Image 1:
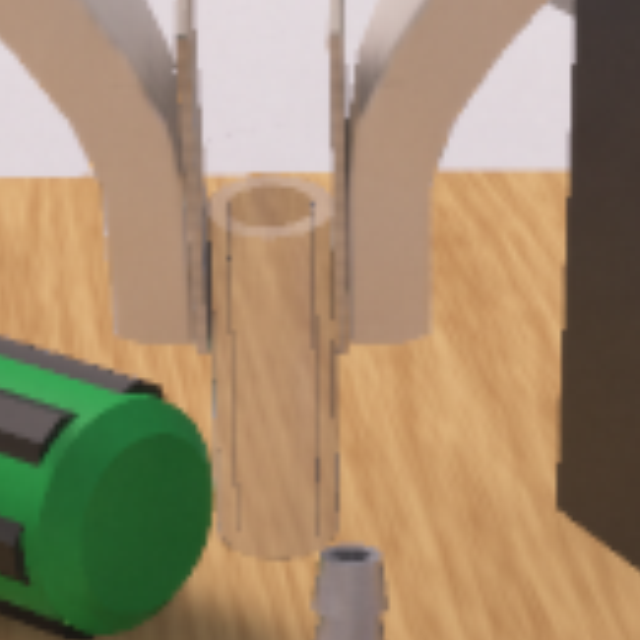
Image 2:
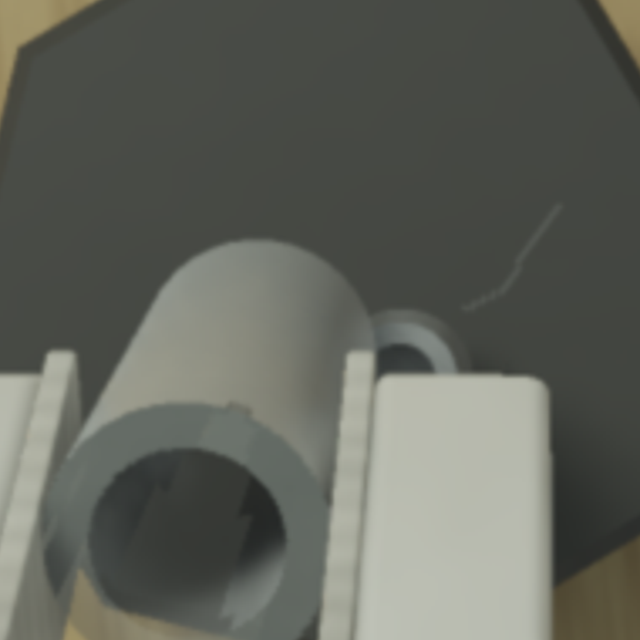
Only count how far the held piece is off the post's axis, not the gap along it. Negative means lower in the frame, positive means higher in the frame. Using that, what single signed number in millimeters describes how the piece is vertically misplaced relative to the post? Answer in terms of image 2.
+1.1 mm

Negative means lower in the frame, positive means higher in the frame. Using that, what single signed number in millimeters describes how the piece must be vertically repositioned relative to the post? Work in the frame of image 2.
-1.1 mm

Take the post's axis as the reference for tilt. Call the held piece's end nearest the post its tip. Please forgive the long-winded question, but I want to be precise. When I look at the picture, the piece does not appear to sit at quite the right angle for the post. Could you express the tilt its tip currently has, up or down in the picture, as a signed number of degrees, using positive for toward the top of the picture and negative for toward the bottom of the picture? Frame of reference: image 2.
+13°

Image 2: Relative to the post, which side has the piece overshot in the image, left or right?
Left

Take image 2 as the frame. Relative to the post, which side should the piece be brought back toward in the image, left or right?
Right
